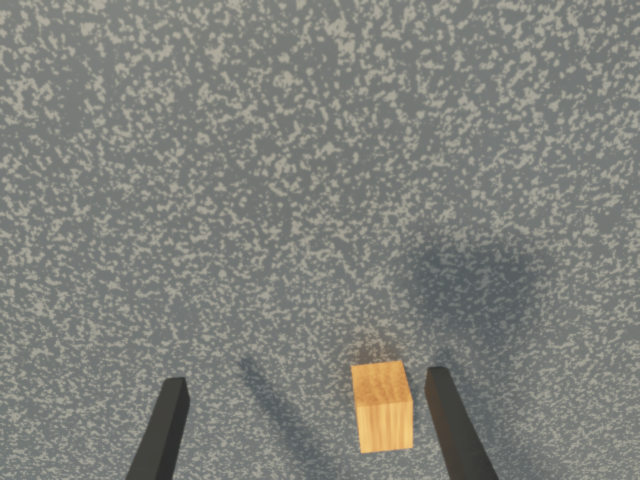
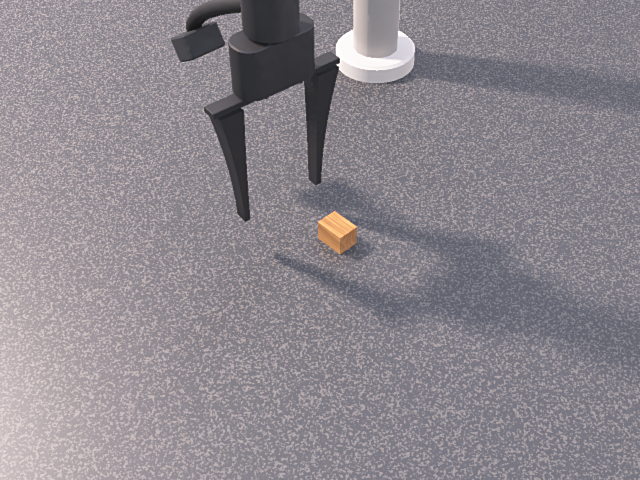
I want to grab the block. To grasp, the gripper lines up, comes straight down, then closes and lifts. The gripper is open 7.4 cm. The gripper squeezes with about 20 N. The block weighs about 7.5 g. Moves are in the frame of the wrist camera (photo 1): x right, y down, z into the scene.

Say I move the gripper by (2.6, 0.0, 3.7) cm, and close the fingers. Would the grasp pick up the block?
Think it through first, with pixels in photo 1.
Open fingertips: (283, 356) and (469, 348)
Their height above the table: 0.5 cm
Way in: clear.
Between the pads: nothing. They close 0.4 cm to the side of it.
Answer: No.
